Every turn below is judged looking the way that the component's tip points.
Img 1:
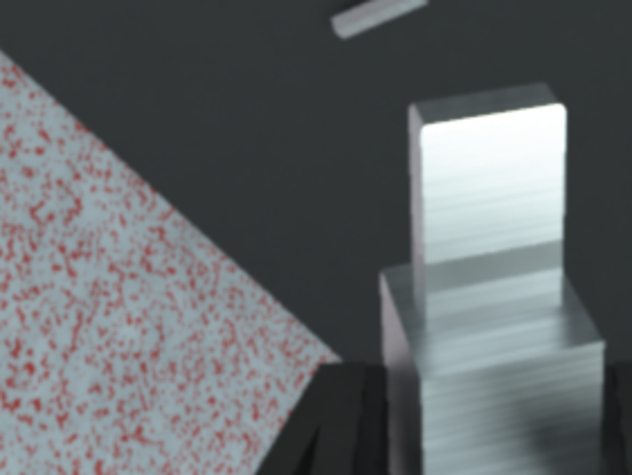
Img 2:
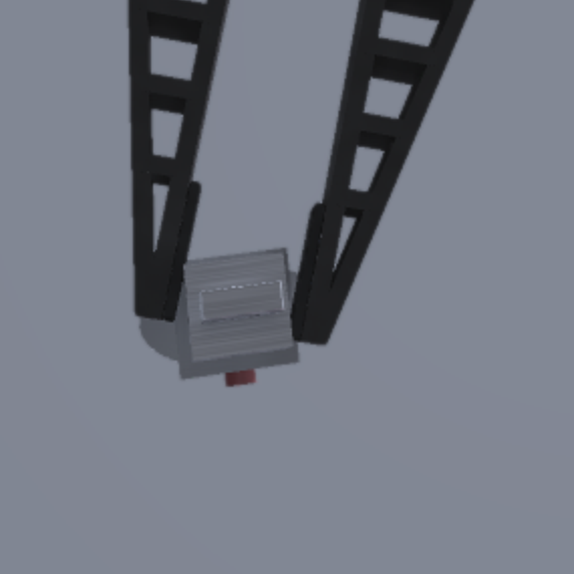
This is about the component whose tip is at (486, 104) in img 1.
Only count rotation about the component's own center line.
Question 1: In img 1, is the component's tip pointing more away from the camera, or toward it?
Toward
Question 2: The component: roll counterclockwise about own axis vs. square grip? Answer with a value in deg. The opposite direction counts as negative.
-17
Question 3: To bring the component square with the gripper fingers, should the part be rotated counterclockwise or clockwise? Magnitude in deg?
Counterclockwise, 17 deg
